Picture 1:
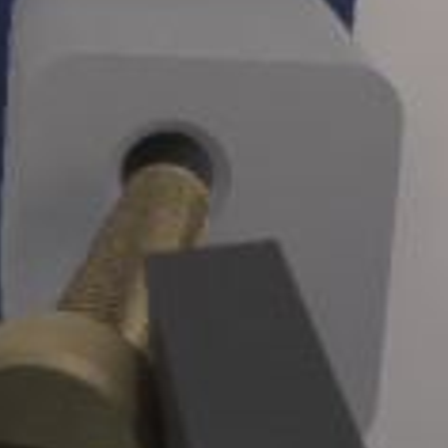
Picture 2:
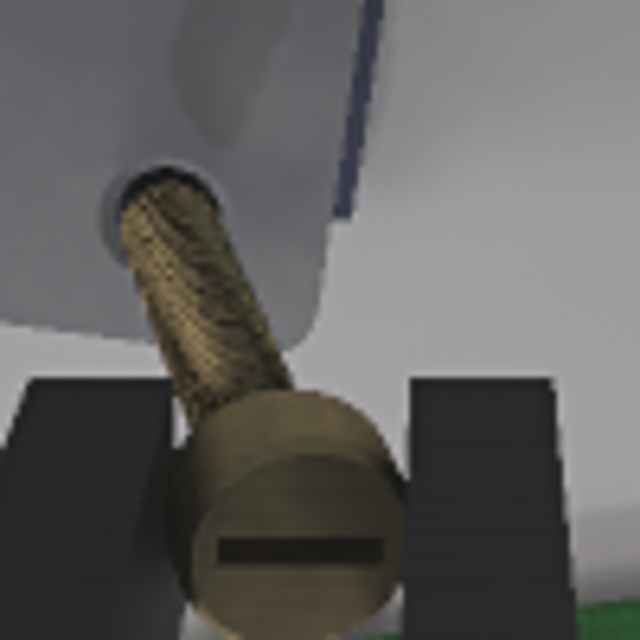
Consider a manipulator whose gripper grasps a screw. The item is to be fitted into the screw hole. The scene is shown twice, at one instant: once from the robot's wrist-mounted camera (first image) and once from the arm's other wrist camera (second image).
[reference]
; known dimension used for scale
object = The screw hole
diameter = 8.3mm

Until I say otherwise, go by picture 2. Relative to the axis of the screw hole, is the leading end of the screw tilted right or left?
left
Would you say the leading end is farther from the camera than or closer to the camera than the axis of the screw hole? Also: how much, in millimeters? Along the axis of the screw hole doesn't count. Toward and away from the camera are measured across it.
1.2 mm closer
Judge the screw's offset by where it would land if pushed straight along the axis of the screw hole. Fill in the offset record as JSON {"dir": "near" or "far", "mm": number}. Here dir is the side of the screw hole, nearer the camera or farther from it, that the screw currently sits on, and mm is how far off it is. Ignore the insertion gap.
{"dir": "near", "mm": 1.2}
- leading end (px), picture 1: (166, 205)
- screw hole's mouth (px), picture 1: (167, 180)
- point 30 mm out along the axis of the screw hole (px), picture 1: (210, 305)
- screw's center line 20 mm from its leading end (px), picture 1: (123, 292)
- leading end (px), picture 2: (168, 227)
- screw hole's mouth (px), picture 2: (167, 221)
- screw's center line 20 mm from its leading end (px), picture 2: (214, 338)
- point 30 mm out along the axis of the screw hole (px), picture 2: (119, 400)
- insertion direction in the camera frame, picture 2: [0.00, -0.45, 0.89]
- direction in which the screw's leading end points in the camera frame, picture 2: [-0.27, -0.44, 0.86]
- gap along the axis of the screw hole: 3.5 mm
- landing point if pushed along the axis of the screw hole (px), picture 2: (173, 209)
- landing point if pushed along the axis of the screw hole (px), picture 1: (162, 192)
